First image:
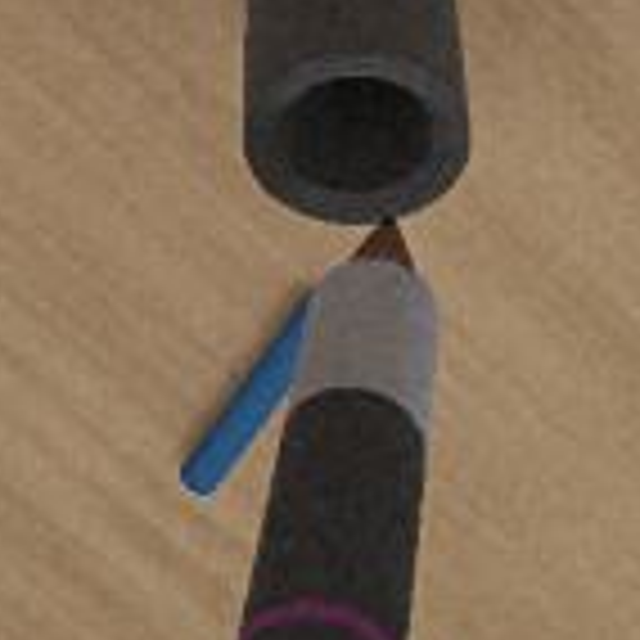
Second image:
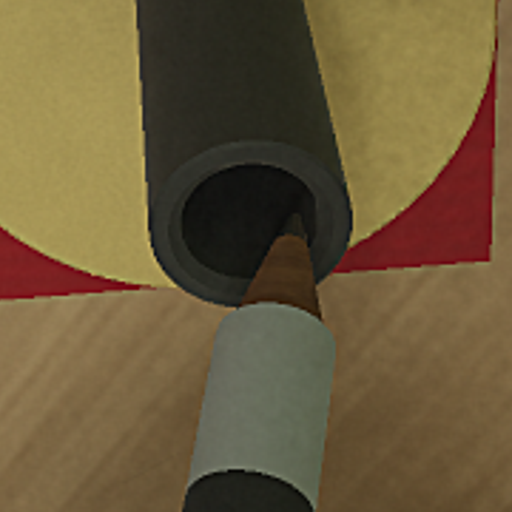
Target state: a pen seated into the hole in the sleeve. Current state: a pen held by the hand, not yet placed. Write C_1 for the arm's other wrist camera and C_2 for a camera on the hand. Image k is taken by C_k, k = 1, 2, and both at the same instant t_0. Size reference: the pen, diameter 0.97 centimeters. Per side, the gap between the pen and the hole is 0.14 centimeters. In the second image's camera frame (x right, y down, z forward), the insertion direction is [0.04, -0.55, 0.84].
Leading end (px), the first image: (389, 219)
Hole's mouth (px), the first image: (357, 145)
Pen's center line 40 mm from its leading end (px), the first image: (339, 536)
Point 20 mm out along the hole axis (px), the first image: (366, 333)
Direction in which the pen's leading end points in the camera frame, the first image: [0.17, -0.32, 0.93]
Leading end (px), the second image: (295, 216)
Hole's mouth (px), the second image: (250, 229)
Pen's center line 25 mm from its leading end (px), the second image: (259, 446)
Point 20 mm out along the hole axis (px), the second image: (271, 370)
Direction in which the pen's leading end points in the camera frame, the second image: [0.22, -0.69, 0.68]
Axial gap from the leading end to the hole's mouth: 4 mm
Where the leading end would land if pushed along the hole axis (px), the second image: (290, 193)
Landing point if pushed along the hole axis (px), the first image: (387, 186)
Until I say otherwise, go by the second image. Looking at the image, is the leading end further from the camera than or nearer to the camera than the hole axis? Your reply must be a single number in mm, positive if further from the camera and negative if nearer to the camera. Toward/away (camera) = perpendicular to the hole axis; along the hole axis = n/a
-3
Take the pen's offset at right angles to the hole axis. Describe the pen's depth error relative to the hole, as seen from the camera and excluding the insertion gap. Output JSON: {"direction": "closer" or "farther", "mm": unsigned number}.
{"direction": "closer", "mm": 3}
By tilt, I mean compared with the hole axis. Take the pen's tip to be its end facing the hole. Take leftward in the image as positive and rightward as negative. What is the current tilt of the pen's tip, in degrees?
-13°
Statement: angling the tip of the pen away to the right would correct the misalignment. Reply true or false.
false
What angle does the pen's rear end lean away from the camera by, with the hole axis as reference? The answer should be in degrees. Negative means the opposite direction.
10
